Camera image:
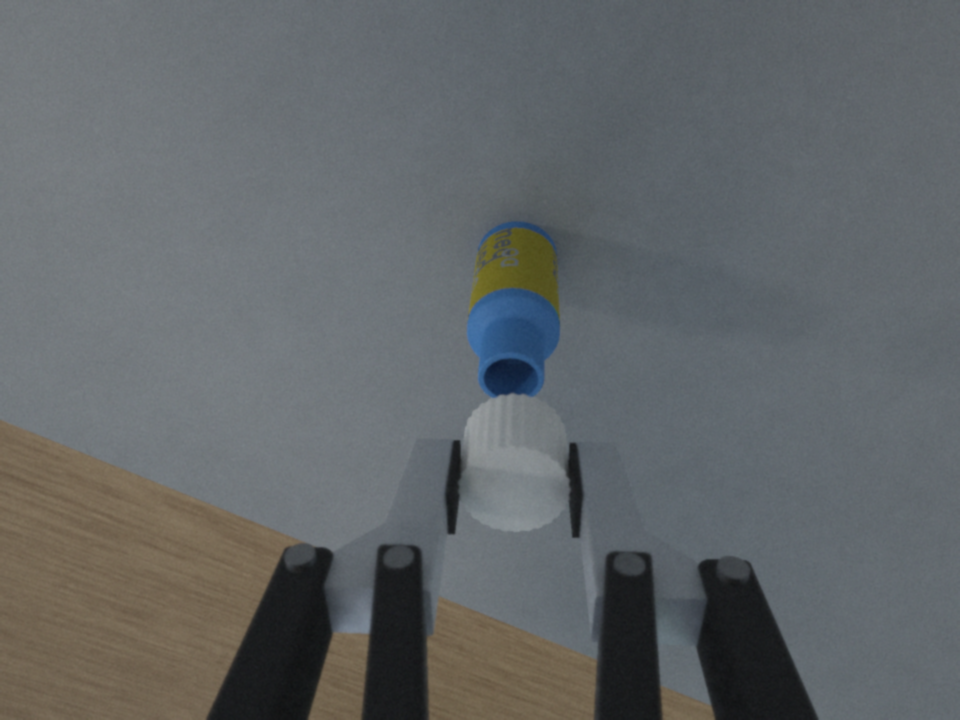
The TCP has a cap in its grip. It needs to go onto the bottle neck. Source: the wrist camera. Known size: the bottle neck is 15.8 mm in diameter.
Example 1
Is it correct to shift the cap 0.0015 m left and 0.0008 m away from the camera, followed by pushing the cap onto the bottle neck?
Not yet. Tilt the cap's back end 9° away from the camera, pivoting on its leading end. Then make that move, and guide it straight on.
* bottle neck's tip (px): (510, 379)
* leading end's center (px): (514, 435)
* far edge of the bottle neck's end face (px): (509, 403)
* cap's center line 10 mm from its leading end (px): (514, 465)
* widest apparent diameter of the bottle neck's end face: 67 px
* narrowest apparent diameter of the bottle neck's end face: 50 px
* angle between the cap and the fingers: 1°
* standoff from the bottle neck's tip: 0.0191 m
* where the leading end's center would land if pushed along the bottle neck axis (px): (517, 377)
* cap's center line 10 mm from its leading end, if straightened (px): (513, 471)
